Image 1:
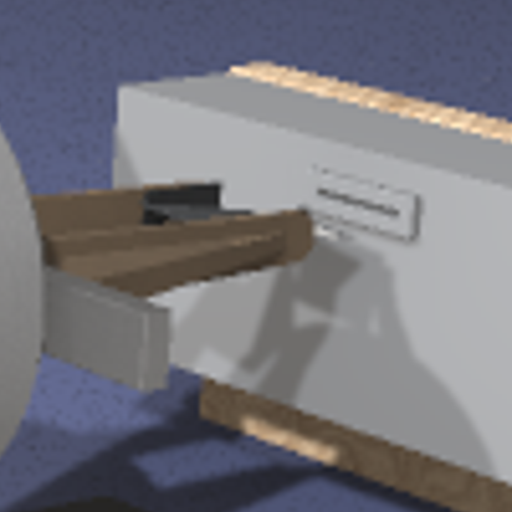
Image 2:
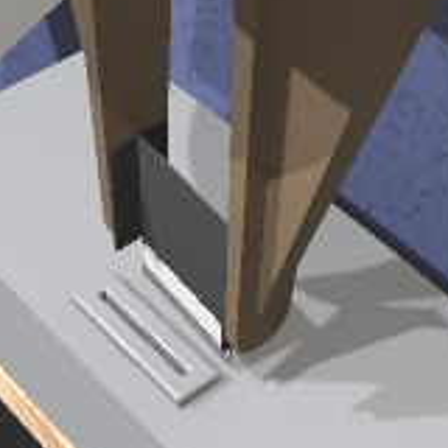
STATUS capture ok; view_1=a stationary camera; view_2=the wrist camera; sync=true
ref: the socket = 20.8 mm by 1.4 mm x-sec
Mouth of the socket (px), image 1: (356, 203)
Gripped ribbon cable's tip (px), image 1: (323, 225)
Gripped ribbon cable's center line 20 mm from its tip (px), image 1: (238, 219)
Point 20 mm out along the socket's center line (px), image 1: (283, 215)
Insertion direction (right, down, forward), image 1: [0.75, -0.20, 0.63]
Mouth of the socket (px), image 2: (142, 330)
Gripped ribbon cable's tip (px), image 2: (186, 318)
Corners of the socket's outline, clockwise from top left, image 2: (98, 293), (105, 289), (189, 369), (182, 374)
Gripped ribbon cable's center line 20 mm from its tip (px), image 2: (188, 252)
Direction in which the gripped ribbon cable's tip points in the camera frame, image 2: [0.00, 0.32, 0.95]
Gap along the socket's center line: 3.4 mm
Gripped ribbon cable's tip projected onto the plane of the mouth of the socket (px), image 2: (186, 332)
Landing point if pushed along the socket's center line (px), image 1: (335, 223)

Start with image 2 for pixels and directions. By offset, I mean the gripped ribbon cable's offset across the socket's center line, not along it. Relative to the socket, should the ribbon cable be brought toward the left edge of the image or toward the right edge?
It should be brought toward the left edge.

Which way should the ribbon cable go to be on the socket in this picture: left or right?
left

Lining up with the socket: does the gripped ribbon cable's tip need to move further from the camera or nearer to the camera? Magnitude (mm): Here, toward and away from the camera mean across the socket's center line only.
Further, 0.8 mm

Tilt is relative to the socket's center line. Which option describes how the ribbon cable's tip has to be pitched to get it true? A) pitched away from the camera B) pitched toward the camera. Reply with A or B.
B

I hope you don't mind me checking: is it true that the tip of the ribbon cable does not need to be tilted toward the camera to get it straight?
No

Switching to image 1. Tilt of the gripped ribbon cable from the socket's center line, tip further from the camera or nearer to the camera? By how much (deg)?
Nearer, 8.0°
